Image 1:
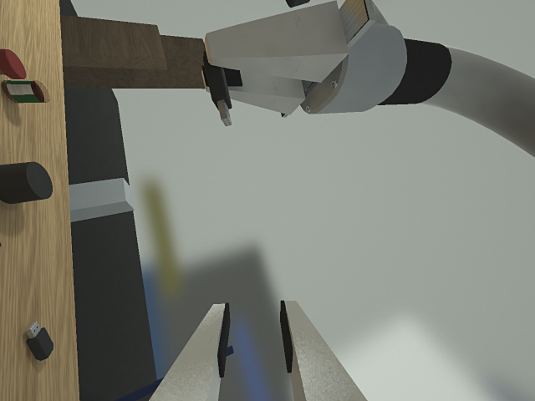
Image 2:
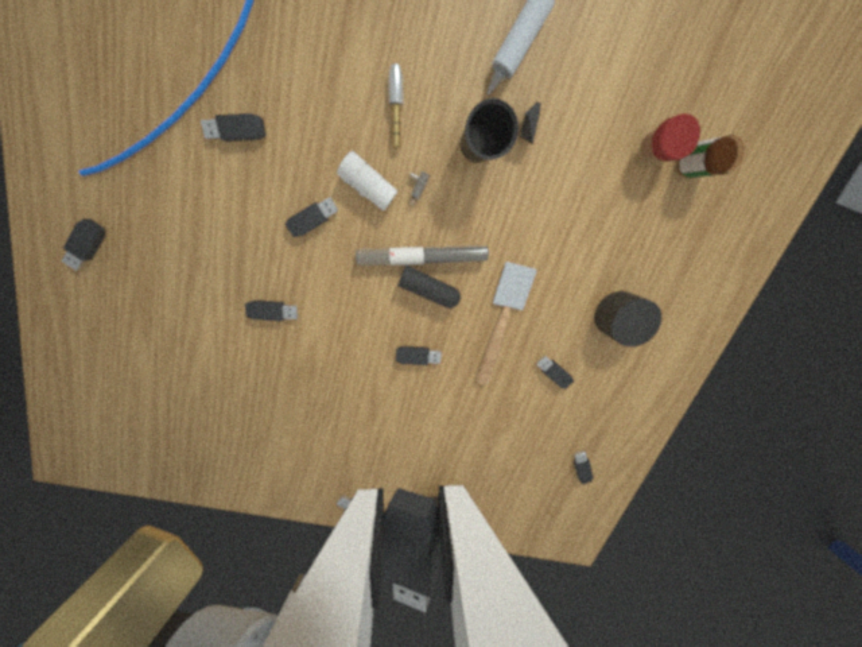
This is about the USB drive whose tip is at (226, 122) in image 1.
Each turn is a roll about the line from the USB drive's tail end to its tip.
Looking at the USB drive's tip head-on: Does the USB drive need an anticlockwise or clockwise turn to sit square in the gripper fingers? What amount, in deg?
24 degrees clockwise
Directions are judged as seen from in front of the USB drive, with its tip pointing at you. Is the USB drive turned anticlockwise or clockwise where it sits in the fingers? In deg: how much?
24 degrees anticlockwise
